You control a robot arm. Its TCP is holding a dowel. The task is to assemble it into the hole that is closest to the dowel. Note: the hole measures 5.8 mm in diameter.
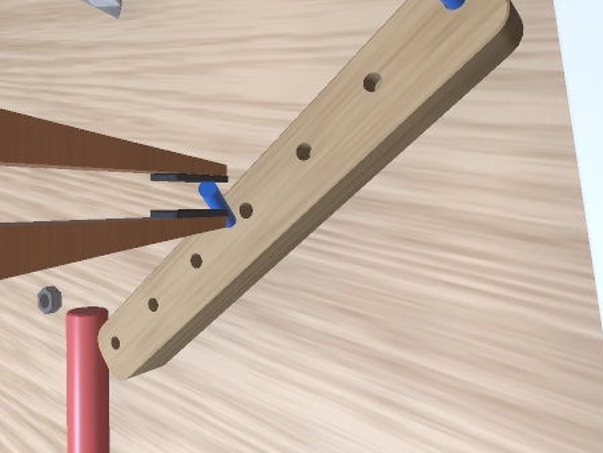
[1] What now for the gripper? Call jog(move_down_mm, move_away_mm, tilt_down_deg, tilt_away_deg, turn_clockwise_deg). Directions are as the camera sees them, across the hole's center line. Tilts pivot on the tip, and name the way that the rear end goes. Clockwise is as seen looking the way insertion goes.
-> jog(-3.2, -0.4, 19, 26, 0)
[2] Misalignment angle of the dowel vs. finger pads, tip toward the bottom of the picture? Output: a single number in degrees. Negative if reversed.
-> 21
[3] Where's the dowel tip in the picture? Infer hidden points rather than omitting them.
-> [228, 220]
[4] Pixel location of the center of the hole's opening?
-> [245, 210]
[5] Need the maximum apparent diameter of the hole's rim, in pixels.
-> 17 px
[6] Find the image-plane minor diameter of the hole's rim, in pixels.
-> 13 px
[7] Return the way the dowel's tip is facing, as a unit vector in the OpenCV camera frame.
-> [0.21, 0.35, 0.91]
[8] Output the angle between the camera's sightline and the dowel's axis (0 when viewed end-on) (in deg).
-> 22°
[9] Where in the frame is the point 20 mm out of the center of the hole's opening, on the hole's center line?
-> [209, 211]
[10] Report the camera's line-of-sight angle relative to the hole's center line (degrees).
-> 35°
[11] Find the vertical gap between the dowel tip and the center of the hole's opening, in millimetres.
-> 9.9 mm
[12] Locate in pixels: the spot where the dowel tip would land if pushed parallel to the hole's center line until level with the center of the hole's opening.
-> [245, 219]
